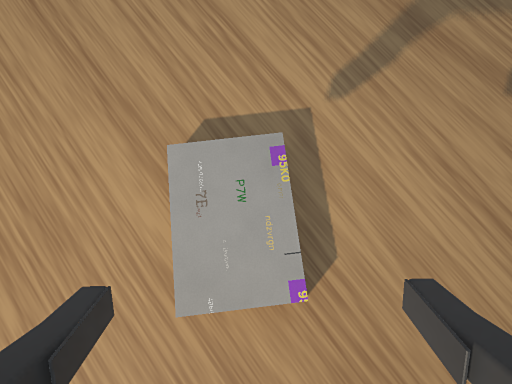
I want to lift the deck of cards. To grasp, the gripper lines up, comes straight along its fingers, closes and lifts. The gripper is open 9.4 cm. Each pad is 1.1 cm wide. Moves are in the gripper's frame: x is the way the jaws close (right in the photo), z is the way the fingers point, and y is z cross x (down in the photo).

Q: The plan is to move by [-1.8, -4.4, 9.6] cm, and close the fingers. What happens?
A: The fingers miss it, and close on air.

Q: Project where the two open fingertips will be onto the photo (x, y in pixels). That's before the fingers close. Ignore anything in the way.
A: [137, 138] and [306, 135]

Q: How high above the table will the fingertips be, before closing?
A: 3.7 cm
